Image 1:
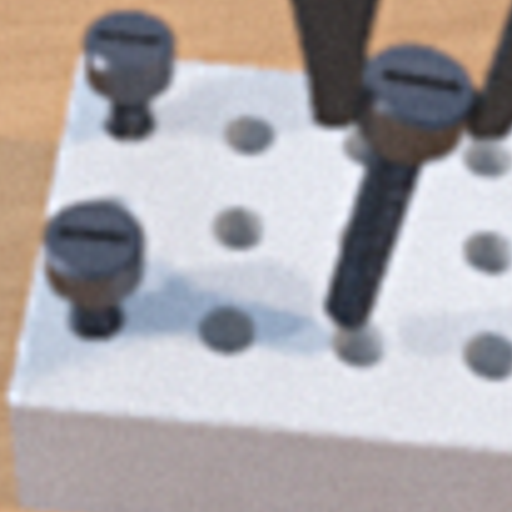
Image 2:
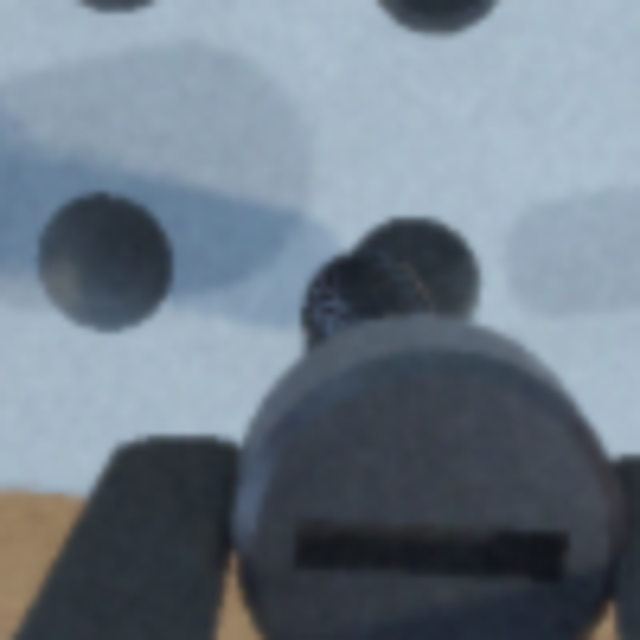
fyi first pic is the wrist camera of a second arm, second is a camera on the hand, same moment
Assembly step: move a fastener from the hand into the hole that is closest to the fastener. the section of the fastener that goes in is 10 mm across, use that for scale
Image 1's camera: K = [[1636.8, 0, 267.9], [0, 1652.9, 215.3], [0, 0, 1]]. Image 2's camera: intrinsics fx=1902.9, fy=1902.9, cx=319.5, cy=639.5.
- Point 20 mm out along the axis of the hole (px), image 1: (371, 279)
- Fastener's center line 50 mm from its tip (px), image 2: (412, 484)
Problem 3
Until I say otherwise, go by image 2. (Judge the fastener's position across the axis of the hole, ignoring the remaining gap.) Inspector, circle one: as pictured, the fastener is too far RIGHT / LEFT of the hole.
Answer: Left
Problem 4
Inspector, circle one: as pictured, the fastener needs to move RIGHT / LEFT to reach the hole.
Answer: Right
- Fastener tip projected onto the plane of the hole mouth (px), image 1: (341, 343)
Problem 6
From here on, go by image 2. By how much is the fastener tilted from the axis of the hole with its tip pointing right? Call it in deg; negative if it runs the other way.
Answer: -5
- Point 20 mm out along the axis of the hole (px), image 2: (406, 333)
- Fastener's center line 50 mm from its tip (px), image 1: (405, 130)
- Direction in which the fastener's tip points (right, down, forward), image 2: [-0.03, -0.35, 0.94]
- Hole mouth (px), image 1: (359, 343)
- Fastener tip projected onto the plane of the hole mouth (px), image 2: (369, 287)
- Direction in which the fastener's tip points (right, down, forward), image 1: [-0.16, 0.63, 0.76]
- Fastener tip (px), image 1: (346, 310)
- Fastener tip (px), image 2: (363, 310)
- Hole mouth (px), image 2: (411, 286)
